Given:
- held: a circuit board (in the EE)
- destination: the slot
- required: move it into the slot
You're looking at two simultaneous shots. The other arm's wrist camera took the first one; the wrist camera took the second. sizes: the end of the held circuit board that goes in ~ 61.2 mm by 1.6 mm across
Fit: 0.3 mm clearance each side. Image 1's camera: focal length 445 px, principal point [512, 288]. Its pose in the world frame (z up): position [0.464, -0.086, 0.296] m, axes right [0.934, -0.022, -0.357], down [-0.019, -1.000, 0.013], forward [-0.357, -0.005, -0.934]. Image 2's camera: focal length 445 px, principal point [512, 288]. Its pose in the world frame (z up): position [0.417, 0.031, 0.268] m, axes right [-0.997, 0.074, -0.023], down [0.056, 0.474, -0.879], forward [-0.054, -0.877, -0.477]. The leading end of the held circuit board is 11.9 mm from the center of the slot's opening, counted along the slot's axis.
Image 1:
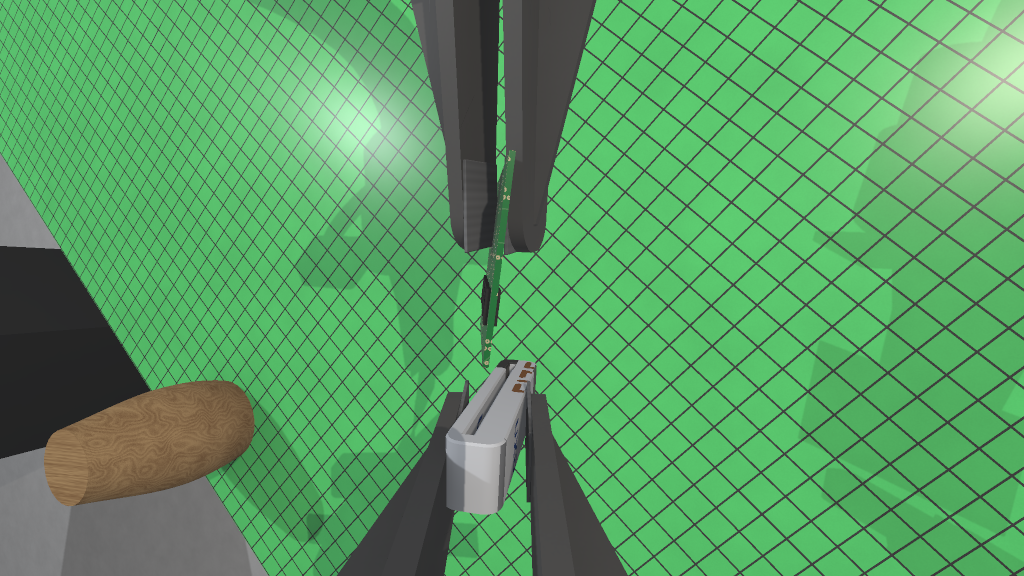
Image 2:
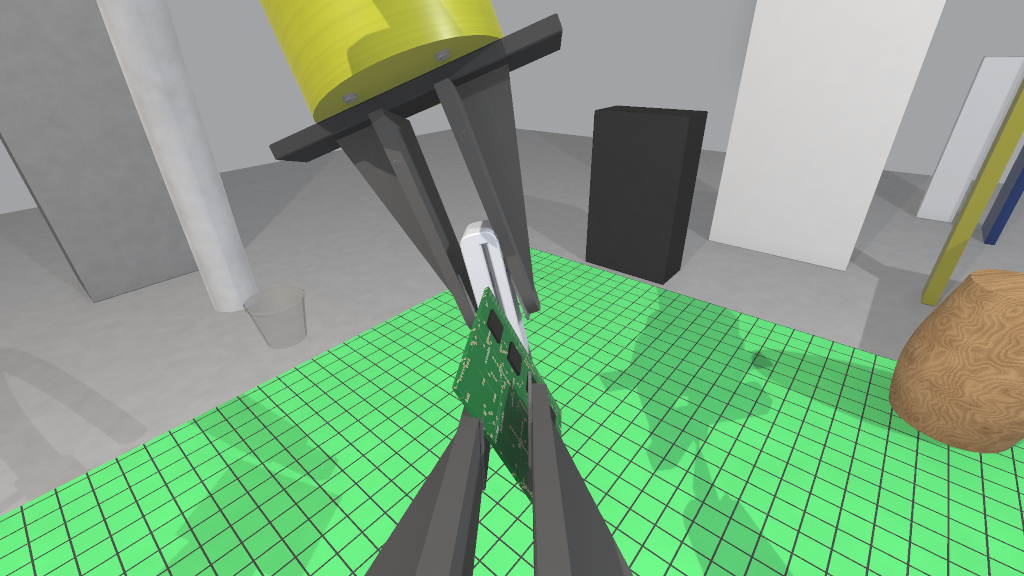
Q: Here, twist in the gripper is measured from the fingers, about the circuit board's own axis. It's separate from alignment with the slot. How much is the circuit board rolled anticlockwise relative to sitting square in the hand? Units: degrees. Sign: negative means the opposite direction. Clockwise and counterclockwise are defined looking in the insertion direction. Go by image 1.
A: +26
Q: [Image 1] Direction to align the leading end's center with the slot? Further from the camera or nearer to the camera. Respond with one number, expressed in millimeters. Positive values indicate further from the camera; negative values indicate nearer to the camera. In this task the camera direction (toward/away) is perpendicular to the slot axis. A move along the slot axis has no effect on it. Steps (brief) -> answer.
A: Image 1: leading end at [483, 341], slot at [495, 390]
Image 2: leading end at [525, 353], slot at [503, 317]
Let g be the gap along the axis, d the offset away from image 1's camera, and s the offset to the right in image 1
s ≈ -4.5 mm
In image 1 it looks 15.0 mm out along the axis: 0.94 g + 0.33 d + 0.01 s = 15.0
In image 2 it looks 12.4 mm out along the axis: 0.48 g + 0.76 d + 0.44 s = 12.4
Solving: g = 12.0 mm, d = 11.3 mm
Answer: -11.3
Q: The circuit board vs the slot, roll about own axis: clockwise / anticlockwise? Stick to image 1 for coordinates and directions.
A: anticlockwise
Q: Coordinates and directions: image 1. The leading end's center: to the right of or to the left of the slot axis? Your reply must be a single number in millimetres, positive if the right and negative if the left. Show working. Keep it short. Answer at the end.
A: Leading end at [483, 341], slot at [495, 390]
Gap along the axis ≈ 11.9 mm
Pushed straight in, it lands at [481, 377]
Its miss has a component of 14.5 px to the left
Scale that way ≈ 3.23 px/mm
Offset = 14.5 / 3.23 = 4.5 mm
Answer: -4.5
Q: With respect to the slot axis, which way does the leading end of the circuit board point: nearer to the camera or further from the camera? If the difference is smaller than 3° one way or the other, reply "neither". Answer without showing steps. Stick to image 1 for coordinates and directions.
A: neither
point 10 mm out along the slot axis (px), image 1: [497, 357]
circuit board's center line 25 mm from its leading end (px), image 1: [493, 263]
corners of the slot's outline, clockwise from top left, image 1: [509, 362], [515, 363], [474, 433], [465, 432]
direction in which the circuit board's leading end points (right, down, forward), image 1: [-0.13, 0.99, 0.09]
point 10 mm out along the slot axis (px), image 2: [502, 330]
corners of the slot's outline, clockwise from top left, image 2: [481, 246], [486, 245], [522, 379], [517, 380]
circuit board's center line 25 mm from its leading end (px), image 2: [520, 398]
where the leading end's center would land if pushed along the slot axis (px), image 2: [525, 337]
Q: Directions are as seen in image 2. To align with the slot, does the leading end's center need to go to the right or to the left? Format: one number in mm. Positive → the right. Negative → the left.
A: -9.2
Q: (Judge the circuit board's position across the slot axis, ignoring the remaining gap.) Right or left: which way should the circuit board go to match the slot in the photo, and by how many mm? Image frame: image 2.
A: Left, 9.2 mm
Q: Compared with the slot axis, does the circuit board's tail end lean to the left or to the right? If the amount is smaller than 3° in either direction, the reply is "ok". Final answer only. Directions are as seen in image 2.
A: left
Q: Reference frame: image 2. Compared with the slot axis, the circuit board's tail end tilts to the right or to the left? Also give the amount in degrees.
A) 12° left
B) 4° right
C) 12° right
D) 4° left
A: D
